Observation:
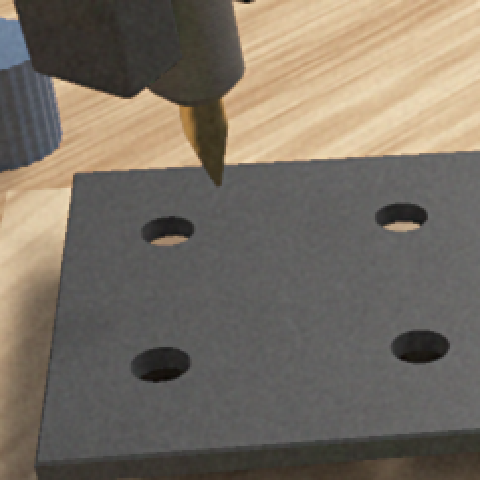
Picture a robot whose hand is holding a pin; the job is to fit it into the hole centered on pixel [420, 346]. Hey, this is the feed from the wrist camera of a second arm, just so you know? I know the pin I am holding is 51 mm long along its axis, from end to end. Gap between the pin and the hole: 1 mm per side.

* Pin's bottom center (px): [218, 185]
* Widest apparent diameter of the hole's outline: 60 px
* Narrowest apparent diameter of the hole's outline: 34 px

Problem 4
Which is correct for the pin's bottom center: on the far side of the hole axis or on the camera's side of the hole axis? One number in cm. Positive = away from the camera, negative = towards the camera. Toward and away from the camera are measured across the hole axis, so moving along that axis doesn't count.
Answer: 1.44
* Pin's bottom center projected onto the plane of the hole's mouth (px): [233, 295]

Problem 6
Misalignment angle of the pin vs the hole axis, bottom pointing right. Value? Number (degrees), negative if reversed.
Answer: 4

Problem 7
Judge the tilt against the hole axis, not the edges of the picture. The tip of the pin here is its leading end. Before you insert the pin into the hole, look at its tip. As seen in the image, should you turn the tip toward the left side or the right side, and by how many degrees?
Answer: The left side, 4 degrees
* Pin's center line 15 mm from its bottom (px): [194, 73]
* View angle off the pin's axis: 57°
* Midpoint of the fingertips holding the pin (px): [169, 18]
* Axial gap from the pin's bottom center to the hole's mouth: 1.55 cm

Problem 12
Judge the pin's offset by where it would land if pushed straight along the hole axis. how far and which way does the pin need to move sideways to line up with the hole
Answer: 22.2 mm right

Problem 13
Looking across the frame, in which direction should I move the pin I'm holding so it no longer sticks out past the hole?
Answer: To the right.

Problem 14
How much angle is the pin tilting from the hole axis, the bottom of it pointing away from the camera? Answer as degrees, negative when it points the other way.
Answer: 5
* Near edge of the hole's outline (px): [422, 363]
